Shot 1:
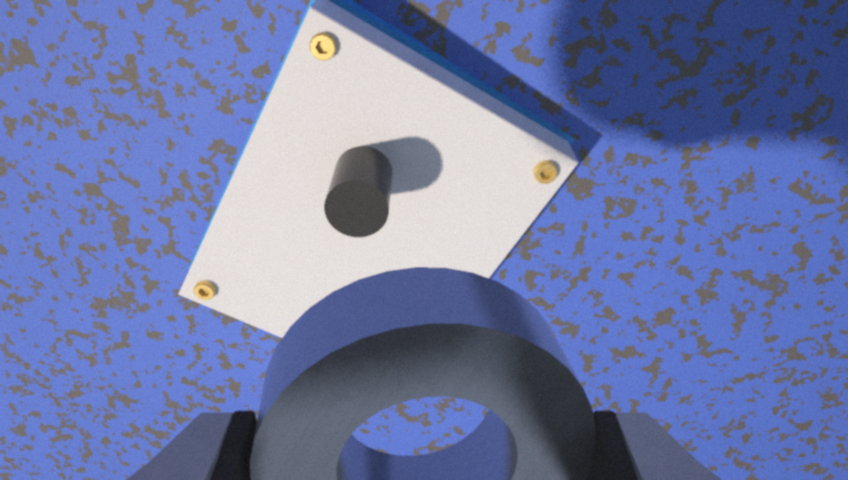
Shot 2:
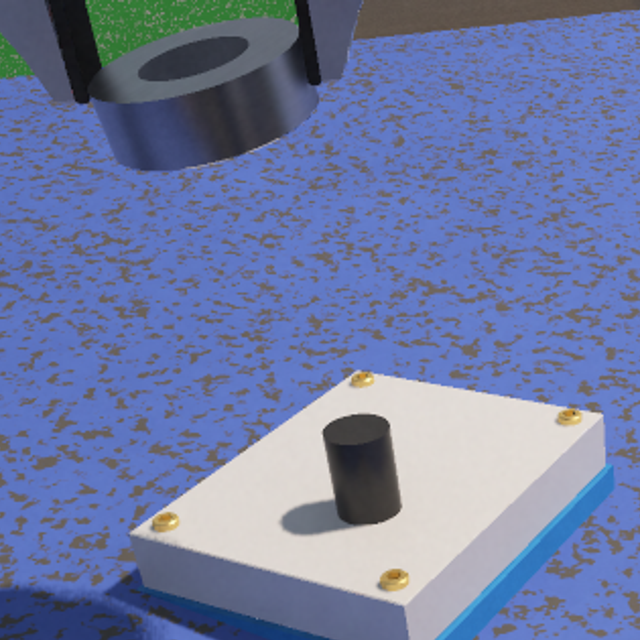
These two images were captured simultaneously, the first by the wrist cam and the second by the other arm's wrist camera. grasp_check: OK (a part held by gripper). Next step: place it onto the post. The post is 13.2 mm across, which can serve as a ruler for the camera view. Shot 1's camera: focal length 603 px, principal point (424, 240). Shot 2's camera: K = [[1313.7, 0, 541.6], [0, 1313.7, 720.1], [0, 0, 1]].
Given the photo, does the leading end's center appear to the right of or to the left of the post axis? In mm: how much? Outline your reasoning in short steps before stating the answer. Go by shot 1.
Leading end at (416, 397), post at (356, 209)
Gap along the axis ≈ 58.3 mm
Pushed straight on, it lands at (419, 177)
Its miss has a component of 59.1 px right
Scale that way ≈ 5.01 px/mm
Offset = 59.1 / 5.01 = 11.8 mm
So: right, 11.8 mm

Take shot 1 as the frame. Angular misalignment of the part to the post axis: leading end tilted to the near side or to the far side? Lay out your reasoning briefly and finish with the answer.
Leading end at (416, 397)
10 mm back along its center line: (427, 464)
If it were straight, that would be at (415, 471)
The difference has a component of 6.7 px to the near side
At about 6.66 px/mm, that's 6.7 / 6.66 = 1.0 mm
Its tail end leans asin(1.0 / 10) = 6° that way, so its leading end points to the far side
So: far side

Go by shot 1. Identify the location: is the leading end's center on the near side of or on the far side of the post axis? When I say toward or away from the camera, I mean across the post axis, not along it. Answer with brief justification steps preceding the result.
Shot 1: leading end at (416, 397), post at (356, 209)
Shot 2: leading end at (217, 126), post at (356, 429)
Let g be the gap along the axis, d the offset away from shot 1's camera, and s the offset to the right in shot 1
s ≈ 11.8 mm
In shot 1 it looks 19.6 mm out along the axis: 0.49 g + 0.87 d - 0.09 s = 19.6
In shot 2 it looks 50.3 mm out along the axis: 0.9 g + 0.42 d + 0.12 s = 50.3
Solving: g = 58.6 mm, d = -9.3 mm
So: near side

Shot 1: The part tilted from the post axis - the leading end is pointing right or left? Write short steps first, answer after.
Leading end at (416, 397)
10 mm back along its center line: (427, 464)
If it were straight, that would be at (415, 471)
The difference has a component of 11.0 px right
At about 9.98 px/mm, that's 11.0 / 9.98 = 1.1 mm
Its tail end leans asin(1.1 / 10) = 6° that way, so its leading end points left
So: left
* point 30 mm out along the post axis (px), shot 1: (338, 298)
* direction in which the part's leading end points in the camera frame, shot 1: [-0.12, -0.44, 0.89]
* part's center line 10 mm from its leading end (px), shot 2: (194, 61)
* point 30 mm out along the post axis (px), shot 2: (330, 276)
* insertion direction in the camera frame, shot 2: [0.07, 0.77, 0.63]
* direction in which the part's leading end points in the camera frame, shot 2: [0.19, 0.70, 0.69]
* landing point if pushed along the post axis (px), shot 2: (285, 451)
